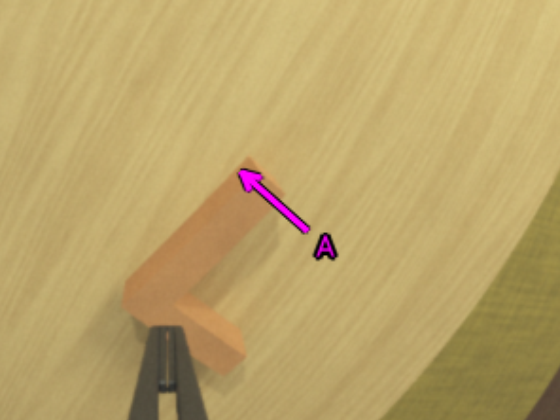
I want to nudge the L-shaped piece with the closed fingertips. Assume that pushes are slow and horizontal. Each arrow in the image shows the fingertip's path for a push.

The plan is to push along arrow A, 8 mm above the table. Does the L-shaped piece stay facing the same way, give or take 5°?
No
